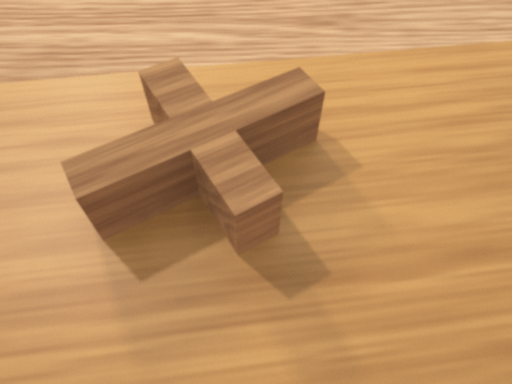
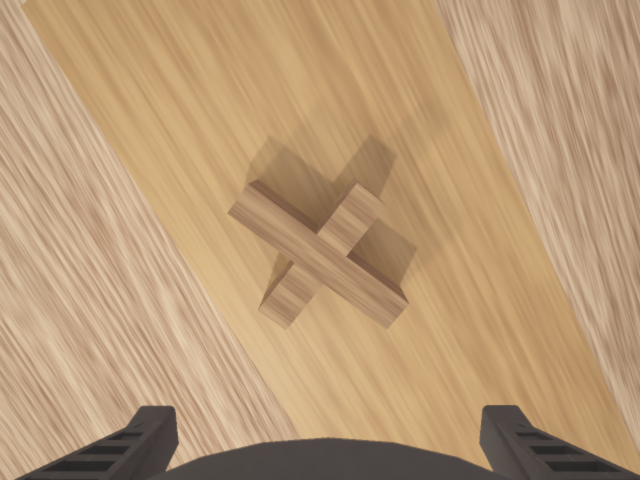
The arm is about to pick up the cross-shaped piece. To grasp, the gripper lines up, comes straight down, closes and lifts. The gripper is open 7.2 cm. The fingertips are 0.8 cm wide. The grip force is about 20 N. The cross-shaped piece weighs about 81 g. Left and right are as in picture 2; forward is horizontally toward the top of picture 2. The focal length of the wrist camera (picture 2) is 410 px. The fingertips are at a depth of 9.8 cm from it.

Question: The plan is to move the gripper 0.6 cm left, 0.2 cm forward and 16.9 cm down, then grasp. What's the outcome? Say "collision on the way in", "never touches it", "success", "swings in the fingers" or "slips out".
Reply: success

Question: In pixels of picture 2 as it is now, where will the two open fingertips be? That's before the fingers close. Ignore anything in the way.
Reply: (260, 246) and (373, 245)
